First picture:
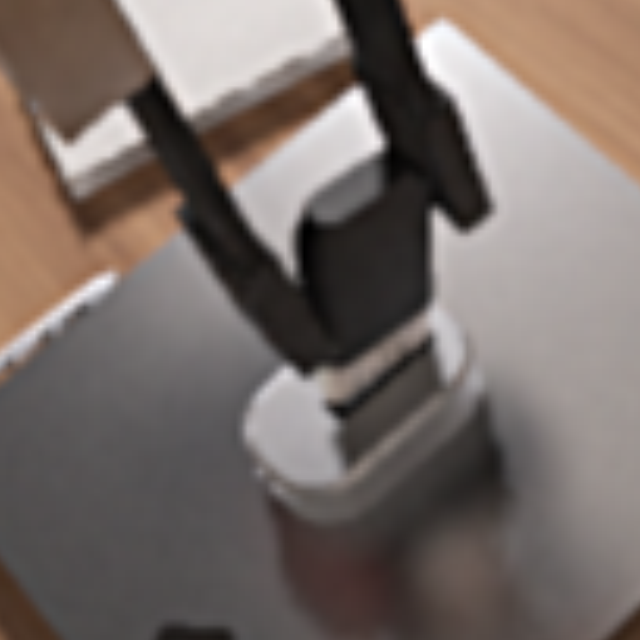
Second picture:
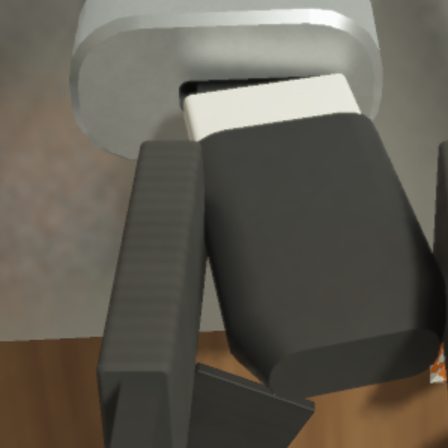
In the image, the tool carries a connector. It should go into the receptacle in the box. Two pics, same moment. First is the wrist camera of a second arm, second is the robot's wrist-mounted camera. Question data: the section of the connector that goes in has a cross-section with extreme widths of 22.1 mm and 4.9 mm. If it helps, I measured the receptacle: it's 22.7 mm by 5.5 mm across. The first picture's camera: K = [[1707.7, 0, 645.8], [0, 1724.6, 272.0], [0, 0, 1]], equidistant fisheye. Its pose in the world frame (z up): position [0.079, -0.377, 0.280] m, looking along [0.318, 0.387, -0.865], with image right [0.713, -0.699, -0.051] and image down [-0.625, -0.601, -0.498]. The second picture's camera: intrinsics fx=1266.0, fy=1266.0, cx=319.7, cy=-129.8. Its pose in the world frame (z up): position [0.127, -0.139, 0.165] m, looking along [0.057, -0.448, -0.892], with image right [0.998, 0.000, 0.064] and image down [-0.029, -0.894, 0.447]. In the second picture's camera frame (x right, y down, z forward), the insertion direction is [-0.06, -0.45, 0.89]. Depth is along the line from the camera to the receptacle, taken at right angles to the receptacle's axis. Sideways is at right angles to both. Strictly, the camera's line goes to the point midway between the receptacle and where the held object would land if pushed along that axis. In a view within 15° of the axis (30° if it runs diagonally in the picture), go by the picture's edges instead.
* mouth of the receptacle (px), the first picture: (379,370)
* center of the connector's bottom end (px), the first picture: (375,360)
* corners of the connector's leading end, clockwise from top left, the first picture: (315,387), (415,316), (433,333), (333,406)
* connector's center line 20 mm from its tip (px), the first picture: (368,290)
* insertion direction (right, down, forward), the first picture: [0.05, 0.50, 0.87]
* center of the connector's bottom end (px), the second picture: (265,98)
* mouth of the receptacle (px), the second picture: (263,94)
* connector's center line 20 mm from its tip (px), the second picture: (298,195)
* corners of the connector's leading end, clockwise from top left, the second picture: (182,95), (345,71), (344,100), (184,125)
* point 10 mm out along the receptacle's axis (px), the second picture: (264,141)
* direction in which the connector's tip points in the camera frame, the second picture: [-0.24, -0.43, 0.87]
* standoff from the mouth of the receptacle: 2 mm
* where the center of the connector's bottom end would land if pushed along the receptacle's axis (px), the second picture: (265,88)
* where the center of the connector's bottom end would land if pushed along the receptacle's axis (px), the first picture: (377,366)

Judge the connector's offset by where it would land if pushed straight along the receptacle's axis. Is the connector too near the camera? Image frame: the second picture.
Yes

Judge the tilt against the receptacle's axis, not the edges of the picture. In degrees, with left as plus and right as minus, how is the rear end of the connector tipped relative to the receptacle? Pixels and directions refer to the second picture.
-10.2°

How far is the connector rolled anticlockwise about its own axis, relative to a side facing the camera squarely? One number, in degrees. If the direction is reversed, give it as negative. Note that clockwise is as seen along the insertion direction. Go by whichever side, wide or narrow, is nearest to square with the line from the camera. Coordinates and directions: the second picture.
-14.1
